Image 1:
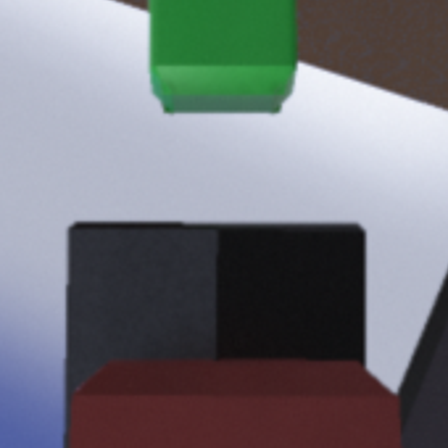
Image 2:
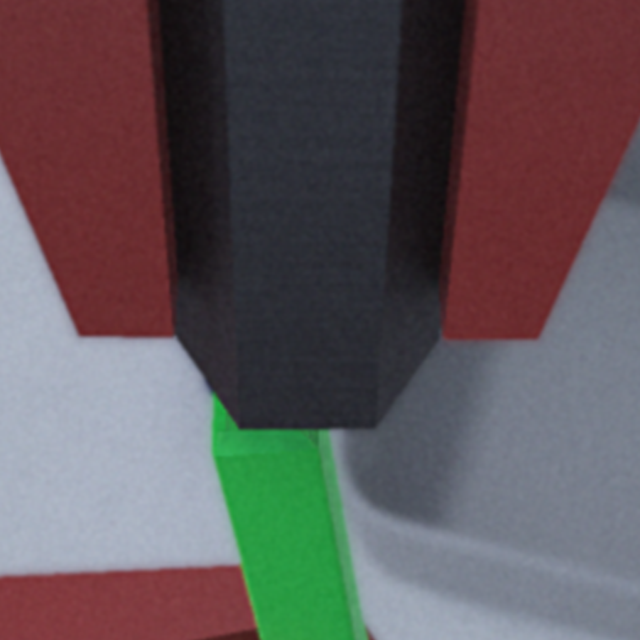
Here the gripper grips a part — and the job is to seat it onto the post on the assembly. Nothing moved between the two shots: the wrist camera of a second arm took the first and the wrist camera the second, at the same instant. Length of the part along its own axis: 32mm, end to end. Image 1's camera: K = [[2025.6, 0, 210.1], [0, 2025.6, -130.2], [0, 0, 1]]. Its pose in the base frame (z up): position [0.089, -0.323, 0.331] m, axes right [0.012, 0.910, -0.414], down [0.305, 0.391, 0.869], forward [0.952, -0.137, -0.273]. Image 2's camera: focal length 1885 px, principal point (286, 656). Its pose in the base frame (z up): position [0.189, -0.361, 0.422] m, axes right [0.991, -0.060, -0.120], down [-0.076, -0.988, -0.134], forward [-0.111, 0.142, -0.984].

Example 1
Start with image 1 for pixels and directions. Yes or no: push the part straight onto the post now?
No. Tilt the part's back end 8° toward the viewer, pivoting on its leading end. Move the part 3.2 mm toward the viewer. Then guide it straight on.
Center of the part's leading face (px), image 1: (216, 222)
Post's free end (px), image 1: (222, 104)
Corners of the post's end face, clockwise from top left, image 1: (161, 92), (284, 92), (280, 115), (164, 115)
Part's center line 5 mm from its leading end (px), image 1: (215, 337)
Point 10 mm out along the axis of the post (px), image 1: (223, 337)
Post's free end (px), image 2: (262, 399)
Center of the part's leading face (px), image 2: (307, 344)
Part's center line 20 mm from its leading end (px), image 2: (310, 57)
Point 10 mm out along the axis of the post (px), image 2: (235, 279)
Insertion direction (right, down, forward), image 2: [0.13, 0.53, 0.84]
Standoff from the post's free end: 4.7 mm
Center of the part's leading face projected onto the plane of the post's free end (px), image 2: (317, 398)
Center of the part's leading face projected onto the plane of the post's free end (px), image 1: (216, 118)
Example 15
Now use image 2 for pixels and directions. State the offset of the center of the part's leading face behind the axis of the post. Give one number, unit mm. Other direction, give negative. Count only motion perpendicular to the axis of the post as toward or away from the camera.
-0.8
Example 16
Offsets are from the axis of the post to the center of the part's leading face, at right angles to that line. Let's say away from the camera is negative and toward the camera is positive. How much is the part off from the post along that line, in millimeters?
+0.8 mm
